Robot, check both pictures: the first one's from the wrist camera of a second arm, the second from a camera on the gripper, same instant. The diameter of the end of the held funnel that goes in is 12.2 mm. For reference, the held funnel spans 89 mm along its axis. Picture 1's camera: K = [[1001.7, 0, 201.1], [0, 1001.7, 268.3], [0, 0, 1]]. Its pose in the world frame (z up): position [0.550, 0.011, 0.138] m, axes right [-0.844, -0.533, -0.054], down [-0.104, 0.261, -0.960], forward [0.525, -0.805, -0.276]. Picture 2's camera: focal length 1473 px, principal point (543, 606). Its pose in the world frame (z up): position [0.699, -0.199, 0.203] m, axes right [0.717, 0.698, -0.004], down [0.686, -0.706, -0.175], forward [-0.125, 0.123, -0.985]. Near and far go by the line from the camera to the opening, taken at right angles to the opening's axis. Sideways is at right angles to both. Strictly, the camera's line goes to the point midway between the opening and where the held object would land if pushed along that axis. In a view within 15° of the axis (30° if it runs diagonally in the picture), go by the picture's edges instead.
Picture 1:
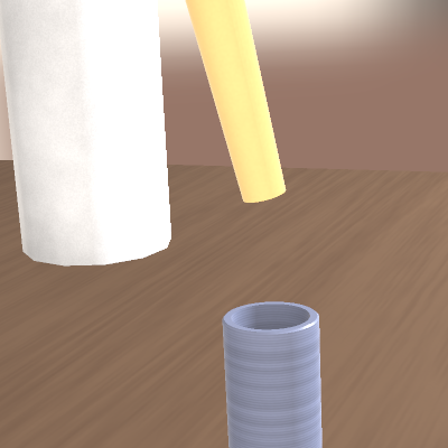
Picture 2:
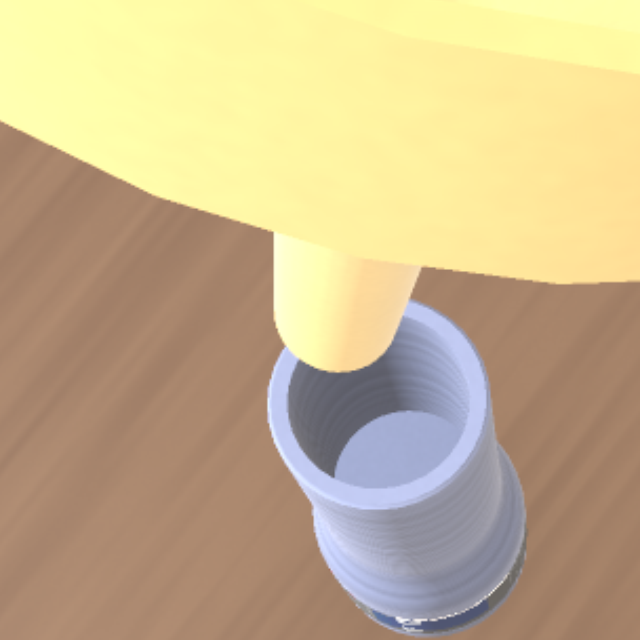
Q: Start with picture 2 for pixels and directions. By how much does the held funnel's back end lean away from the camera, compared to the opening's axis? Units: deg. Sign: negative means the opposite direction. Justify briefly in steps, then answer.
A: Tip at (336, 313)
30 mm back along its center line: (369, 138)
If it were straight, that would be at (265, 125)
The difference has a component of 40.5 px nearer to the camera
At about 15.54 px/mm, that's 40.5 / 15.54 = 2.6 mm
Its back end leans asin(2.6 / 30) = 5° that way, so its tip points further from the camera
Answer: -5
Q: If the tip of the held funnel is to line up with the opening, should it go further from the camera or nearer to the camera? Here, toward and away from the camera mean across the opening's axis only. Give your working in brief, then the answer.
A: Picture 2: tip at (336, 313), opening at (378, 399)
Picture 1: tip at (264, 195), opening at (270, 316)
Let g be the gap along the axis, d the offset away from picture 2's camera, and s the offset to the right in picture 2
s ≈ -0.8 mm
In picture 2 it looks 7.5 mm out along the axis: 0.33 g + 0.94 d + 0.01 s = 7.5
In picture 1 it looks 26.9 mm out along the axis: 0.95 g - 0.26 d - 0.19 s = 26.9
Solving: g = 27.7 mm, d = -1.7 mm
Answer: Further
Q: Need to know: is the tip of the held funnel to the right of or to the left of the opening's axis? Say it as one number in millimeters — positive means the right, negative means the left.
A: -0.8
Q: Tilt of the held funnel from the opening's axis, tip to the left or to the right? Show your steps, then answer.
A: Tip at (336, 313)
30 mm back along its center line: (369, 138)
If it were straight, that would be at (265, 125)
The difference has a component of 93.9 px to the right
At about 16.76 px/mm, that's 93.9 / 16.76 = 5.6 mm
Its back end leans asin(5.6 / 30) = 11° that way, so its tip points to the left
Answer: Left
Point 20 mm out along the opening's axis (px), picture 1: (267, 231)
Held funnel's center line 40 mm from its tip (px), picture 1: (219, 15)
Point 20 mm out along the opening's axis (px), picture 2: (351, 326)
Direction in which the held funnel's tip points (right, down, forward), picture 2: [-0.20, 0.16, 0.97]
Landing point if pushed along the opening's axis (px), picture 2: (376, 418)
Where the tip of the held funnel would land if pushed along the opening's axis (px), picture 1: (268, 313)
